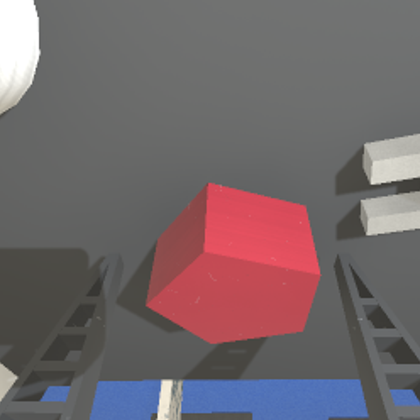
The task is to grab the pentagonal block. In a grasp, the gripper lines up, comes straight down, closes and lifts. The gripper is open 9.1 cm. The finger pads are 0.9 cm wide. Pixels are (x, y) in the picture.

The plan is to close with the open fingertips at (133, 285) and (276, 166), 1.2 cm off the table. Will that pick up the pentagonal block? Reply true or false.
true
